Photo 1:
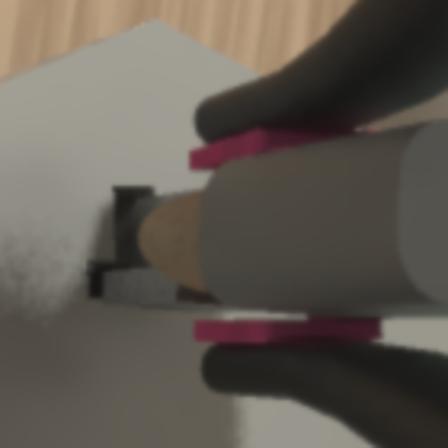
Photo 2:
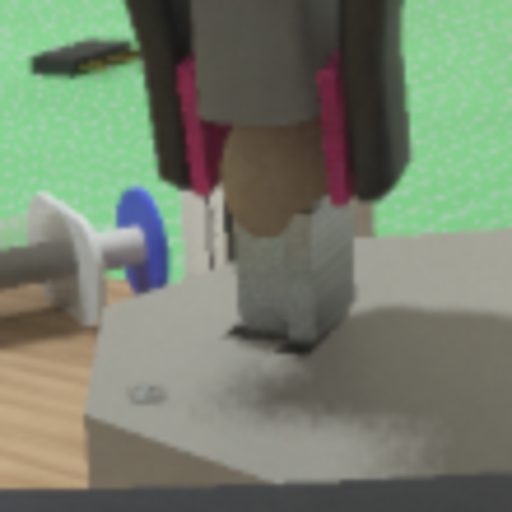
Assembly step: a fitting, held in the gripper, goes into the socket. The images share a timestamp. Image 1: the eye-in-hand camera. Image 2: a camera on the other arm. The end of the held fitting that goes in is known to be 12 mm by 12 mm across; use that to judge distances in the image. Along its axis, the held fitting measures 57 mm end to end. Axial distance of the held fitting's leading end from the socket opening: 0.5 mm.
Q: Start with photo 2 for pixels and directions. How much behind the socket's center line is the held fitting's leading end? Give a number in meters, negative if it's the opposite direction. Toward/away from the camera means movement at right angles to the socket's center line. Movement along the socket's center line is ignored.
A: +0.0002
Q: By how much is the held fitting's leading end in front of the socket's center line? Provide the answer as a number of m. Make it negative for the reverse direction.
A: -0.0002
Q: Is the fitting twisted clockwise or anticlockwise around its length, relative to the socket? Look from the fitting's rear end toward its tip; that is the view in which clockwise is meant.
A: clockwise
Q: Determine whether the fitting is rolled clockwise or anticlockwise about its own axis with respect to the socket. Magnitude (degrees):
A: clockwise, 5°
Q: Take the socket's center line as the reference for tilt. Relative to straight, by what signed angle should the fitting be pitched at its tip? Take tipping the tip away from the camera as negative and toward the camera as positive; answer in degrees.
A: +3°
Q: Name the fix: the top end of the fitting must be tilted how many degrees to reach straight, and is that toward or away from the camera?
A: 3 degrees away from the camera
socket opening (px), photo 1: (135, 242)
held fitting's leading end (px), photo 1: (144, 255)
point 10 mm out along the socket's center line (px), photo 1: (186, 235)
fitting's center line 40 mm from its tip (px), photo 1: (375, 232)
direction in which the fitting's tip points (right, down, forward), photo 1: [-0.32, 0.04, 0.95]
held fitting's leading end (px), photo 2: (291, 328)
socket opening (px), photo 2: (277, 333)
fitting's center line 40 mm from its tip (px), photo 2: (275, 9)
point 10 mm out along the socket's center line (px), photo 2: (274, 256)
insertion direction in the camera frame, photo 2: [0.07, 0.98, 0.17]
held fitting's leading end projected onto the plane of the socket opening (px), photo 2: (291, 332)
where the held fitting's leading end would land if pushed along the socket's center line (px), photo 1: (142, 255)
